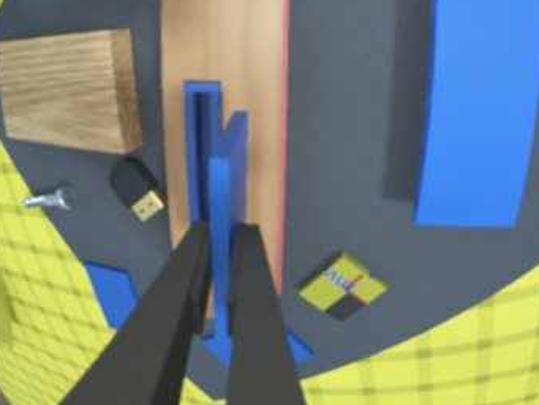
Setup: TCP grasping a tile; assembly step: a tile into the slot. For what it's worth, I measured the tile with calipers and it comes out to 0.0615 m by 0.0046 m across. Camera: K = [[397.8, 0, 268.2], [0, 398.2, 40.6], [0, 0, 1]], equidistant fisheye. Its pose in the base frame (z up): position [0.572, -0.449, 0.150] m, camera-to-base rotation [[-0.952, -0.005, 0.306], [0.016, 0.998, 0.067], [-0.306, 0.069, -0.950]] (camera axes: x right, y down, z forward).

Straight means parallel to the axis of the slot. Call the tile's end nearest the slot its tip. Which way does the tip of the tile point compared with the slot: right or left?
Right
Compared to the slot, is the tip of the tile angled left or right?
Right.
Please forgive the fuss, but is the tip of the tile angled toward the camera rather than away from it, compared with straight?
Yes
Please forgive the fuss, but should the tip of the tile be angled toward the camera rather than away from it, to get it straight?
No
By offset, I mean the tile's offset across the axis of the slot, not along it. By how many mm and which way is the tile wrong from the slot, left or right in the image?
15.7 mm right
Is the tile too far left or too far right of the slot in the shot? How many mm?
Right, 15.7 mm
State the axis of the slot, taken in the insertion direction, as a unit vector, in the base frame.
[0.30, -0.01, -0.96]
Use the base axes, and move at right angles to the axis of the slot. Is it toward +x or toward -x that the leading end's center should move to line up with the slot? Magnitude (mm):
15.7 mm +x
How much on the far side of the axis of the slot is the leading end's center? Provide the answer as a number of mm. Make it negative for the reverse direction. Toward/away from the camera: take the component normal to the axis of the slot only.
-5.1
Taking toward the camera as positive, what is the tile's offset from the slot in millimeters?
5.1 mm
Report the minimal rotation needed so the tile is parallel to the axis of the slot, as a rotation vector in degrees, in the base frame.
[1, -3, 0]
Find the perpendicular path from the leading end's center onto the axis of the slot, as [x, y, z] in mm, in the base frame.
[15.7, -0.1, 4.9]
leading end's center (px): (239, 195)
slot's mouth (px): (203, 169)
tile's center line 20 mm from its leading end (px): (231, 225)
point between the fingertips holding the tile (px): (226, 238)
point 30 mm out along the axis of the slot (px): (188, 202)
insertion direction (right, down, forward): [0.01, -0.08, 1.00]
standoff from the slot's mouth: 23.2 mm
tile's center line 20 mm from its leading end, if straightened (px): (234, 224)
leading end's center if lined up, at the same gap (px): (192, 194)
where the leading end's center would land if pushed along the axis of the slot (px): (244, 169)
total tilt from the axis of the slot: 3°
